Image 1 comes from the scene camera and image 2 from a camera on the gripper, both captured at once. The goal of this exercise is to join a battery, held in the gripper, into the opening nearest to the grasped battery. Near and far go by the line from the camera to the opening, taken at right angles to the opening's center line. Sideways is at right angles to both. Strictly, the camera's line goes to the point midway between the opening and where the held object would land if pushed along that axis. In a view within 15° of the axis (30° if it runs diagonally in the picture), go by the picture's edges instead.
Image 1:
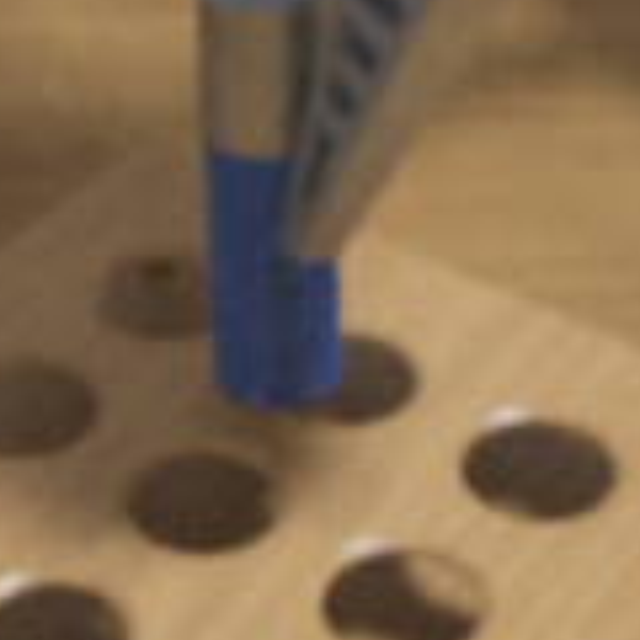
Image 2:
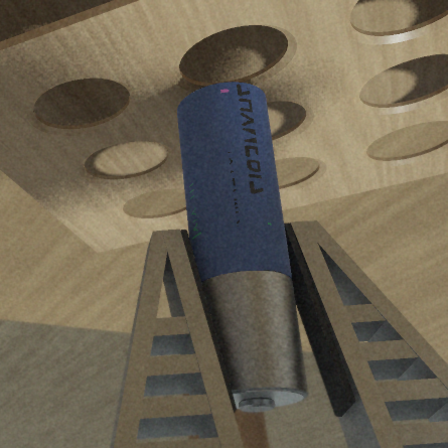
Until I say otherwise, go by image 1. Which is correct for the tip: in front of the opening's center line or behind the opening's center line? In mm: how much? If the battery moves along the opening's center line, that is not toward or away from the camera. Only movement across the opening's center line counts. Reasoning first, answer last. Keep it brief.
Image 1: tip at (277, 374), opening at (343, 374)
Image 2: tip at (220, 104), opening at (233, 61)
Let g be the gap along the axis, d the offset away from image 1's camera, and s the offset to the right in image 1
s ≈ -7.4 mm
In image 1 it looks -0.1 mm out along the axis: 0.77 g + 0.64 d + 0.01 s = -0.1
In image 2 it looks 6.3 mm out along the axis: 0.86 g - 0.38 d - 0.34 s = 6.3
Solving: g = 2.9 mm, d = -3.5 mm
Answer: 3.5 mm in front
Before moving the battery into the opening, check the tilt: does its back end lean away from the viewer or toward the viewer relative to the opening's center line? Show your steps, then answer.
If it were straight, the battery would be seen about 50° from end-on
It's seen about 54° from end-on
Its back end leans 54 - 50 = 4° away from the viewer, so its tip points toward the viewer
Answer: away
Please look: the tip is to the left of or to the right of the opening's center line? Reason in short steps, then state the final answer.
Tip at (277, 374), opening at (343, 374)
Gap along the axis ≈ 2.8 mm
Pushed straight in, it lands at (277, 394)
Its miss has a component of 66.2 px to the left
Scale that way ≈ 8.91 px/mm
Offset = 66.2 / 8.91 = 7.4 mm
Answer: left
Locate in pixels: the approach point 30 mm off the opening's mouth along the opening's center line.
(343, 157)
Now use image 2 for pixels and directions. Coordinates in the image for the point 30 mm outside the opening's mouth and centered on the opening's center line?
(268, 236)
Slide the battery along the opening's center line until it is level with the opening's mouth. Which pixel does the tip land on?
(217, 89)
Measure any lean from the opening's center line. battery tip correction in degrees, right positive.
-3
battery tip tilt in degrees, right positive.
3
